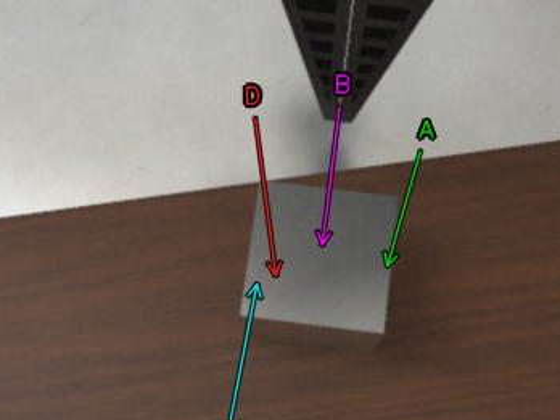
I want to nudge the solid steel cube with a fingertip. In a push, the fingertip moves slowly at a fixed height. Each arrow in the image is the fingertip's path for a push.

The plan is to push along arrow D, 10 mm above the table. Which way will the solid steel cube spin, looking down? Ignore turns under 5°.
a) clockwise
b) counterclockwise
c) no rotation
b
